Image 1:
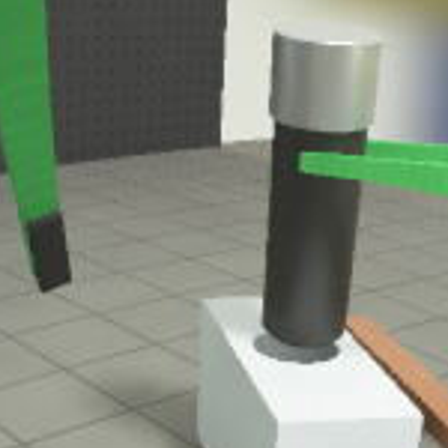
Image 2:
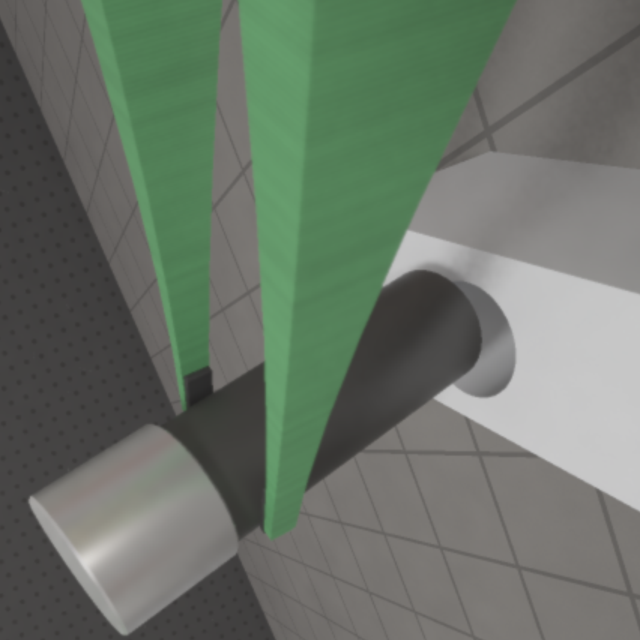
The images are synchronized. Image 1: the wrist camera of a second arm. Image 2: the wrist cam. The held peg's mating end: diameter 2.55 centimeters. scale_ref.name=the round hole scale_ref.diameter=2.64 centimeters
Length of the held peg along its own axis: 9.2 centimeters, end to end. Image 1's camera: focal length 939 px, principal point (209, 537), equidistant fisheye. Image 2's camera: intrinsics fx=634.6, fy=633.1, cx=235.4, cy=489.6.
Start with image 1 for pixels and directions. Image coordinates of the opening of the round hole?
(296, 346)
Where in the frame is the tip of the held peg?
(303, 330)
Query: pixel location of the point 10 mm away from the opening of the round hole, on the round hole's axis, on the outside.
(298, 315)
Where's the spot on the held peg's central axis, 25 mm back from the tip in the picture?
(309, 256)
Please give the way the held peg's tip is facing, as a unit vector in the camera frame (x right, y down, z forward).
[-0.02, 0.73, 0.68]
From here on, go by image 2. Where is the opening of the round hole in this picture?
(467, 341)
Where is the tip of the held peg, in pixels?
(437, 322)
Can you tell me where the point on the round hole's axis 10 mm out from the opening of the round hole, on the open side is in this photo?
(431, 358)
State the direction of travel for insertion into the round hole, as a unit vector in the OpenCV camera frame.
[0.86, -0.43, 0.26]
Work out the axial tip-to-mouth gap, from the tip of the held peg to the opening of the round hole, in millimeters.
3.0
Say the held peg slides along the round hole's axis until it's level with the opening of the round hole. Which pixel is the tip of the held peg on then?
(448, 317)
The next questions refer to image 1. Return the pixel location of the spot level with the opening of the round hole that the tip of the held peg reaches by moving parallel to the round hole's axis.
(302, 339)
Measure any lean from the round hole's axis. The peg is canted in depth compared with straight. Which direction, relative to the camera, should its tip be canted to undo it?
Toward the camera
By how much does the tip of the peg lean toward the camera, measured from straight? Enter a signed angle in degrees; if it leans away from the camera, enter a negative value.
-9°
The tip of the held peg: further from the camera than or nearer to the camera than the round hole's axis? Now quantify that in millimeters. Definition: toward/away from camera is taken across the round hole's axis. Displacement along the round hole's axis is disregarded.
6.9 mm further
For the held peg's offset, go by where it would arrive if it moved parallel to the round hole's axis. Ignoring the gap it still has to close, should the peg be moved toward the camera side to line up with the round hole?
Yes
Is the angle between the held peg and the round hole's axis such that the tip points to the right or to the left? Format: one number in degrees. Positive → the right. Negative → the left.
0
